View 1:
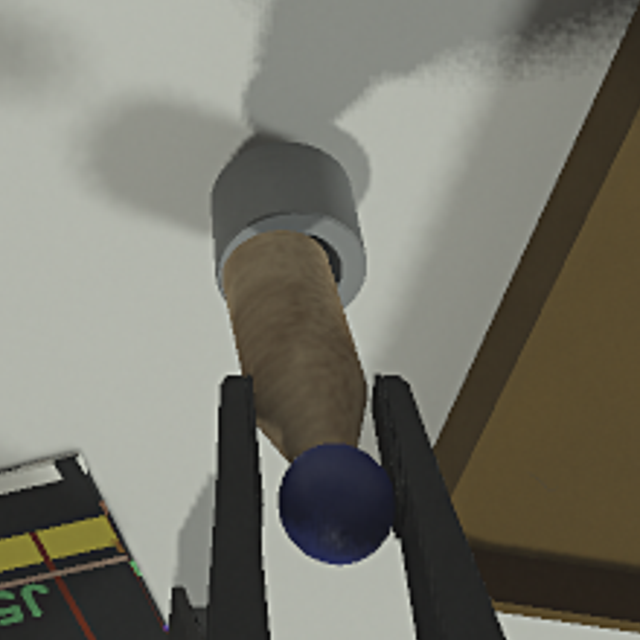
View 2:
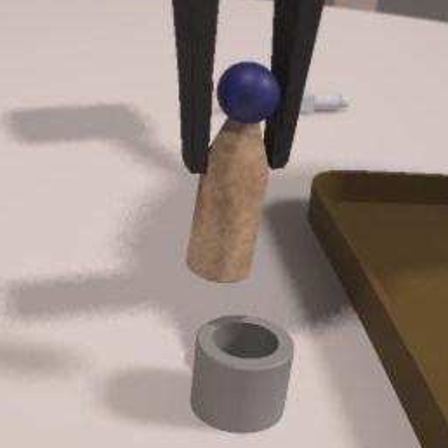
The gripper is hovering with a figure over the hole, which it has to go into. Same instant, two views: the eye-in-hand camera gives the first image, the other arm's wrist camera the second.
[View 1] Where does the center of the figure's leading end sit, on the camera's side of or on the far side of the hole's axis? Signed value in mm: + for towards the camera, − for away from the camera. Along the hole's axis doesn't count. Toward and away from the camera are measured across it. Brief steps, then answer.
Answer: View 1: leading end at (274, 270), hole at (291, 272)
View 2: leading end at (217, 268), hole at (245, 340)
Let g be the gap along the axis, d the offset away from view 1's camera, and s the offset to the right in view 1
s ≈ -2.1 mm
In view 1 it looks -0.5 mm out along the axis: 0.64 g + 0.77 d + 0.01 s = -0.5
In view 2 it looks 14.0 mm out along the axis: 0.84 g - 0.44 d + 0.3 s = 14.0
Solving: g = 11.9 mm, d = -10.5 mm
Final answer: 10.5
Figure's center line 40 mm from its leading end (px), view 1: (340, 517)
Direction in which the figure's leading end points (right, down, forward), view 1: [-0.09, -0.53, 0.84]
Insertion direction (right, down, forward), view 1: [0.00, -0.54, 0.84]
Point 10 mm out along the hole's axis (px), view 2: (250, 298)
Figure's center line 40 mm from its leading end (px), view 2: (249, 83)
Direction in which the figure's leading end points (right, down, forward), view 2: [-0.08, 0.87, 0.48]
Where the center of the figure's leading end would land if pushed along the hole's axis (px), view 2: (212, 317)
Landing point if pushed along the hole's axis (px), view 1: (267, 213)
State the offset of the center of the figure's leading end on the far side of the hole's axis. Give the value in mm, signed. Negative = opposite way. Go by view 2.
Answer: 7.7
